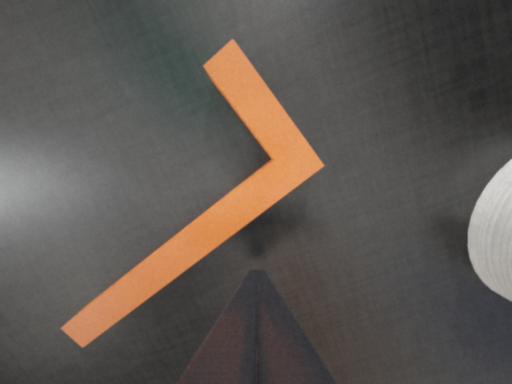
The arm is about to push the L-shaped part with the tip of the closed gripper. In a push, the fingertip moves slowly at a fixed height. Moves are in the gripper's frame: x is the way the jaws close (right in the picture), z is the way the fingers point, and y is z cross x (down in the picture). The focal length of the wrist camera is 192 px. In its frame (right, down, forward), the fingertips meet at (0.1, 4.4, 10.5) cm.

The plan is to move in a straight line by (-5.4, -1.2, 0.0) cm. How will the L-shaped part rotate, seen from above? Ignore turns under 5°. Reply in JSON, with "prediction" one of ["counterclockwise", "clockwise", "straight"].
{"prediction": "clockwise"}
